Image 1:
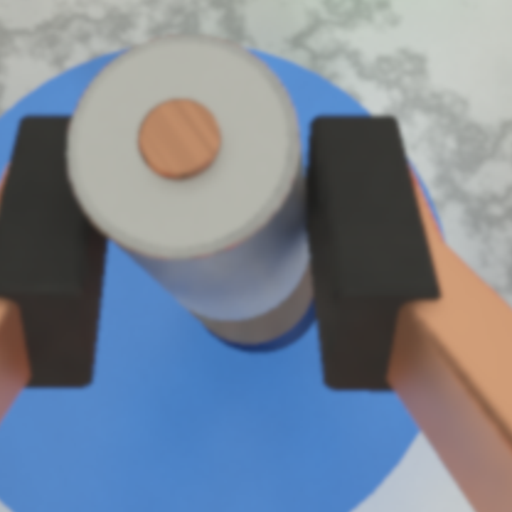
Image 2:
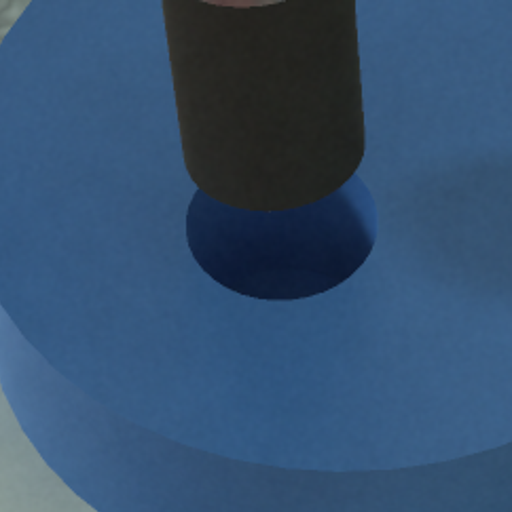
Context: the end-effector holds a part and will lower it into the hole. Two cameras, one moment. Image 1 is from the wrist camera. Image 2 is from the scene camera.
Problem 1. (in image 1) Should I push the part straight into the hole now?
No. Tilt the part's top 5 degrees right and 6 degrees up in the image, pivoting on its lower end. Move the part 1.2 mm right and 1.2 mm up in the image. Then slide it straight in.
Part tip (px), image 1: (248, 276)
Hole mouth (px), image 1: (256, 286)
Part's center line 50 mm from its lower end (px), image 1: (204, 188)
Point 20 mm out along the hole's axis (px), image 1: (257, 247)
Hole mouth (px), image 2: (281, 223)
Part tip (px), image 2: (274, 149)
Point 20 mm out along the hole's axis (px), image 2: (276, 95)
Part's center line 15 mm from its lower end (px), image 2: (262, 36)
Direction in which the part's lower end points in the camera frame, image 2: [0.11, 0.60, 0.79]
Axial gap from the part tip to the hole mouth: 10.0 mm
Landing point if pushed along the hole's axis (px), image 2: (277, 210)
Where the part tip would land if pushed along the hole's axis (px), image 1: (249, 294)
